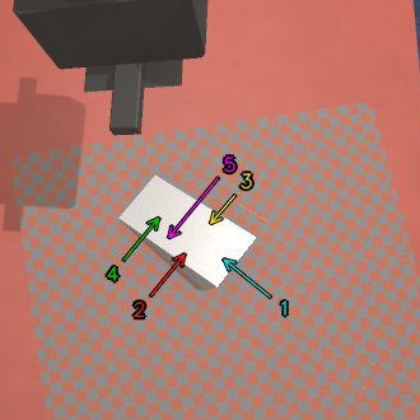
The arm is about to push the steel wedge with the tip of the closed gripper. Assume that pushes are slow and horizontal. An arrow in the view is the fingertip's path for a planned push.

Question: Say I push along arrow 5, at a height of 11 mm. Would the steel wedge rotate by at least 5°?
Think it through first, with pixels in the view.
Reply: The push goes from [218, 178] to [169, 237].
In the view, it goes mostly down.
The center of mass is at [195, 239].
The push's line passes left of the center of mass.
Pushing down, left of the center of mass, turns it counterclockwise.
Answer: Yes
